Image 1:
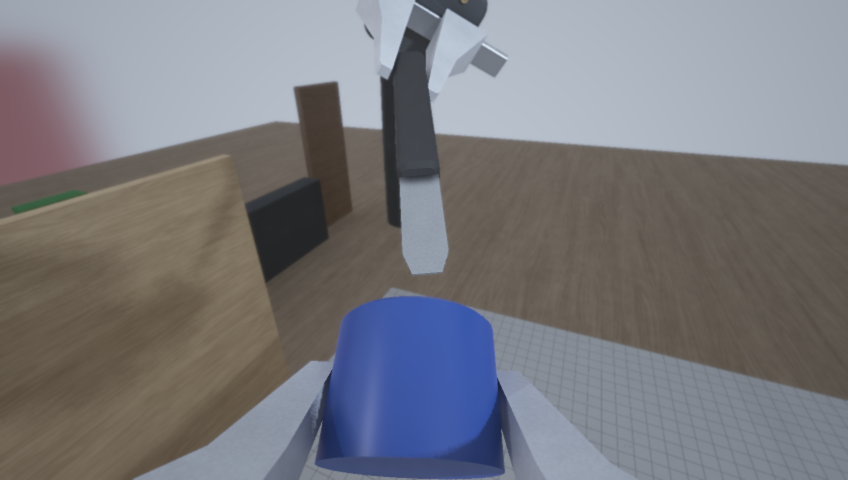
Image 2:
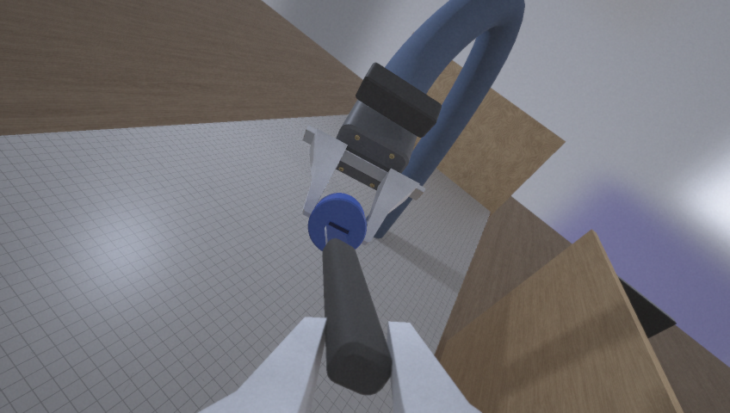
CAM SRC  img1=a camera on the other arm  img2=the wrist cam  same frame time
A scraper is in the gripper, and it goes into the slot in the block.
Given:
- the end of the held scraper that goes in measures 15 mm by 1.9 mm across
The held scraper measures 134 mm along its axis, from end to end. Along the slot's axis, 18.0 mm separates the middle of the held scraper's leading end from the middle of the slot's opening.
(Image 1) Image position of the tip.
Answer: x=427, y=273

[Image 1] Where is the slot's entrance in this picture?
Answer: x=413, y=330

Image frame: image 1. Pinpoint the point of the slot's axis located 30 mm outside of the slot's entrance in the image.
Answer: x=418, y=246

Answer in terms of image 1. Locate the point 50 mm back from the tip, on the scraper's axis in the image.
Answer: x=418, y=166

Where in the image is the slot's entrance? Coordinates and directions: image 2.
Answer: x=338, y=228

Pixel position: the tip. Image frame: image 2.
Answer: x=334, y=229

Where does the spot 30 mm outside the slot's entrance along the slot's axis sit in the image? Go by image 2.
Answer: x=337, y=238

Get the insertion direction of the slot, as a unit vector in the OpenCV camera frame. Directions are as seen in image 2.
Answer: [-0.05, -0.16, 0.99]

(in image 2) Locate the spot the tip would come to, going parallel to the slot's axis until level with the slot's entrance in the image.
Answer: x=335, y=223

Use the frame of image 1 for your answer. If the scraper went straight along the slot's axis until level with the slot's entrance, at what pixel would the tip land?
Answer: x=425, y=327

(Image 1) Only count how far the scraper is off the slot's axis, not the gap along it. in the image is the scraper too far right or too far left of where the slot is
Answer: too far right

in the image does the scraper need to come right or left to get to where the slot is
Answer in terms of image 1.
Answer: left

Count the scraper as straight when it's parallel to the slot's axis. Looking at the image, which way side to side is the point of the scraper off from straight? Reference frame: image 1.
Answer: Right

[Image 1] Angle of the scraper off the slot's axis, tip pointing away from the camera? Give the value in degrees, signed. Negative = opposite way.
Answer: 0

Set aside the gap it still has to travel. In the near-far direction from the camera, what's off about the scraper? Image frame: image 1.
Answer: It's too near the camera.

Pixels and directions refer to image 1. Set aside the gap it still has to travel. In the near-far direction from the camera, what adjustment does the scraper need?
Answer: Move it farther from the camera.

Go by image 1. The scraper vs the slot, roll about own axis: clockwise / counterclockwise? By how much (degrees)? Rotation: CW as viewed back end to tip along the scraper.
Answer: Clockwise, 4°

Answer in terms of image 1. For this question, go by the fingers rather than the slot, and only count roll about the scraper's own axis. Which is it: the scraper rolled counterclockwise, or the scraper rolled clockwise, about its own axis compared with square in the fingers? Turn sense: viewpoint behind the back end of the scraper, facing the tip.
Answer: Clockwise

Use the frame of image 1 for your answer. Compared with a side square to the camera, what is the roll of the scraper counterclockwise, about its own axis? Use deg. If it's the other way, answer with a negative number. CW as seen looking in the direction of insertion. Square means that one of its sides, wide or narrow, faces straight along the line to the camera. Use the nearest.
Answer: 1

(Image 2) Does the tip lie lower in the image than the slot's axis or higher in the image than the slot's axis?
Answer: Higher
